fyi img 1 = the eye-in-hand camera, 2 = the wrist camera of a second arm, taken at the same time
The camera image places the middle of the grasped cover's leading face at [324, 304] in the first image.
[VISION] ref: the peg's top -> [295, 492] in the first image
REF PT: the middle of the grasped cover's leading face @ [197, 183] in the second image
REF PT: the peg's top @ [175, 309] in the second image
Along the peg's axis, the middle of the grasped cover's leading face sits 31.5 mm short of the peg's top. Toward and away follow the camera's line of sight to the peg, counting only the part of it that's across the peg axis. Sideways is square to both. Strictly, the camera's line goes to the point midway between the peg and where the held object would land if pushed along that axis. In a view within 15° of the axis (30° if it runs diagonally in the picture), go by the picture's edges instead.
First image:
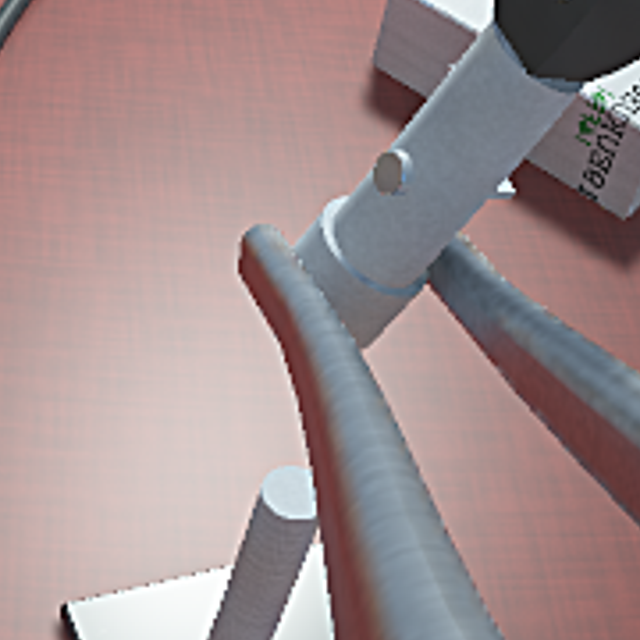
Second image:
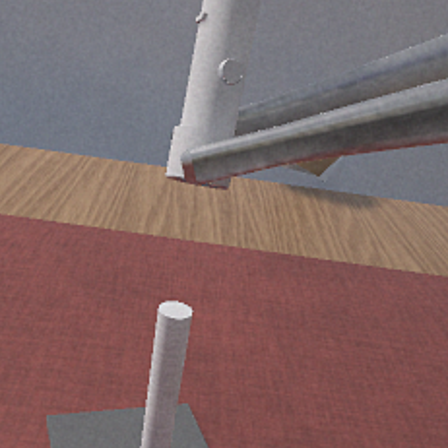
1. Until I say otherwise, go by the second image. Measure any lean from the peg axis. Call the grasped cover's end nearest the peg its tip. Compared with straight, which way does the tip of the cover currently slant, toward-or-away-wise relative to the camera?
Toward the camera
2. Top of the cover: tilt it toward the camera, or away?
Toward
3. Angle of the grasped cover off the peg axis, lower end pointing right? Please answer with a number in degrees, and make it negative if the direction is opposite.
-2.6
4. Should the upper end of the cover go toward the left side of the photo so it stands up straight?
Yes
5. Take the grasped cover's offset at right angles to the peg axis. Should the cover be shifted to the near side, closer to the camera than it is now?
No
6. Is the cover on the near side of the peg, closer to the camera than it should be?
Yes
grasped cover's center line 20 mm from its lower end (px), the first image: [435, 176]
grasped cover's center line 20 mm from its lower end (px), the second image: [217, 77]
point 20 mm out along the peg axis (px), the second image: [187, 230]
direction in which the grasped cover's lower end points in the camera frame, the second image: [-0.19, 0.95, 0.23]
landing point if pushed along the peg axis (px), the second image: [177, 318]
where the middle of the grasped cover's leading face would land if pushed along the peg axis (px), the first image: [261, 494]
